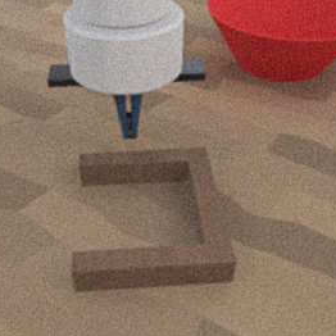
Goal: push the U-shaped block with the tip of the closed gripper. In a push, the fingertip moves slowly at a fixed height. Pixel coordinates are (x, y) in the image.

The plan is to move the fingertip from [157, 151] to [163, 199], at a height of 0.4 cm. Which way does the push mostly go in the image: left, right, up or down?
down

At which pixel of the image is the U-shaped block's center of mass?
[165, 210]

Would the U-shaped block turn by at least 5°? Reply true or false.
false
